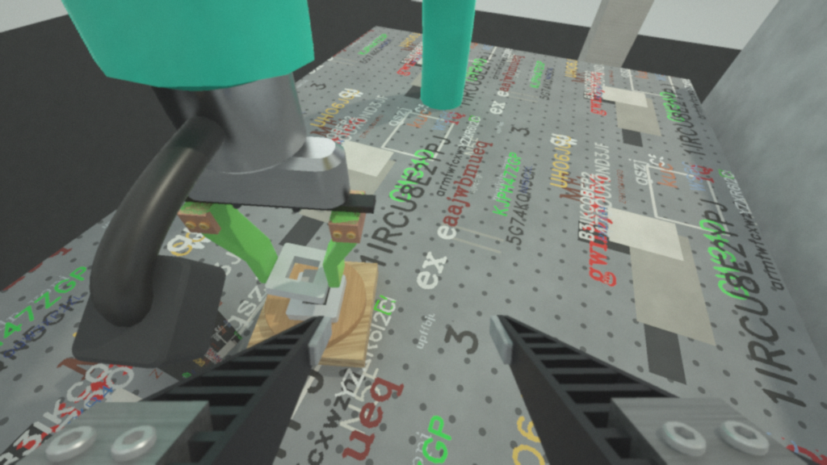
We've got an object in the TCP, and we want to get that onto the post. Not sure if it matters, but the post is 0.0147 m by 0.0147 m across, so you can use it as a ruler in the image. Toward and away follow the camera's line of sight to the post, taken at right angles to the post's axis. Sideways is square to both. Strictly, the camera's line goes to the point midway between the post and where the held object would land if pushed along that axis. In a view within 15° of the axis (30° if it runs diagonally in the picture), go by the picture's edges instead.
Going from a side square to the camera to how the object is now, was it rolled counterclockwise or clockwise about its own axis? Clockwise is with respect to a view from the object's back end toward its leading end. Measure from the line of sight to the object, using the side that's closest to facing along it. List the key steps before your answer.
Across its leading end, its midline runs from [276, 270] to [330, 281]
Square to the camera, that would run from [274, 279] to [331, 272]
So it's rolled about 22° clockwise
So: clockwise

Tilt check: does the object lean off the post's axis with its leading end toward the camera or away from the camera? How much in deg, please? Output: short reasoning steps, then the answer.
Leading end at [303, 275]
10 mm back along its center line: [303, 268]
If it were straight, that would be at [301, 268]
The difference has a component of 0.8 px toward the camera
At about 1.03 px/mm, that's 0.8 / 1.03 = 0.8 mm
Its back end leans asin(0.8 / 10) = 5° that way, so its leading end points away from the camera
So: 5° away

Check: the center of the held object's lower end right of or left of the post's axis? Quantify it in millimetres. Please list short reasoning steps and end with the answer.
Leading end at [303, 275], post at [310, 277]
Gap along the axis ≈ 6.6 mm
Pushed straight on, it lands at [305, 280]
Its miss has a component of 6.0 px left
Scale that way ≈ 1.31 px/mm
Offset = 6.0 / 1.31 = 4.6 mm
So: 4.6 mm left
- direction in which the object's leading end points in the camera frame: [-0.21, 0.64, 0.74]
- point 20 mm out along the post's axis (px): [305, 262]
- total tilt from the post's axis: 10°
